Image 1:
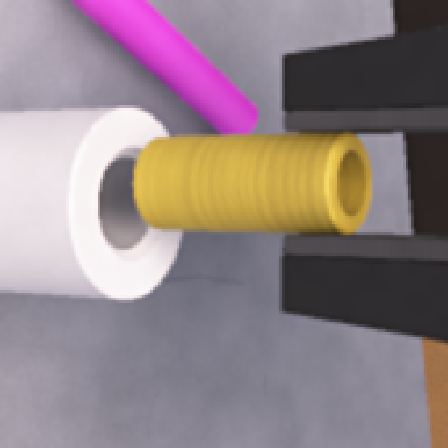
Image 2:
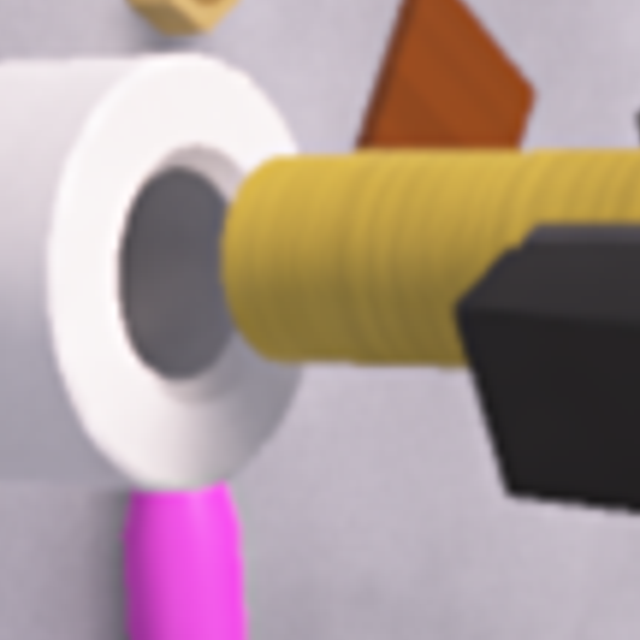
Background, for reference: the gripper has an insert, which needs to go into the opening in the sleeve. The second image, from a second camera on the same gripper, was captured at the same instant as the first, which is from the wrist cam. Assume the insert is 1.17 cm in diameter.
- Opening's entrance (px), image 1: (133, 203)
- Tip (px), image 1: (161, 183)
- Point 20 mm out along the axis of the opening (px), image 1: (269, 206)
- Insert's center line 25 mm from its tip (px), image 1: (340, 183)
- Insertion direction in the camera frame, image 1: [-0.85, -0.01, 0.52]
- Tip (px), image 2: (284, 258)
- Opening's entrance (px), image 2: (199, 274)
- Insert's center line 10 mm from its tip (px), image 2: (436, 259)
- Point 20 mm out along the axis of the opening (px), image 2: (507, 277)
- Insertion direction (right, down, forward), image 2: [-0.85, -0.01, 0.52]
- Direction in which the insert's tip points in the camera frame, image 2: [-0.86, -0.01, 0.51]
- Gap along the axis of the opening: 4.1 mm
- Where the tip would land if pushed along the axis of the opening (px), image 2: (225, 258)
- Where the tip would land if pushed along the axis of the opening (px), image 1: (135, 183)

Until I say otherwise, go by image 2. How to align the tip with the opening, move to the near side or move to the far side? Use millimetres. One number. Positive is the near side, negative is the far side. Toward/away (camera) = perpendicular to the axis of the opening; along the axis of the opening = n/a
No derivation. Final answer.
2.5
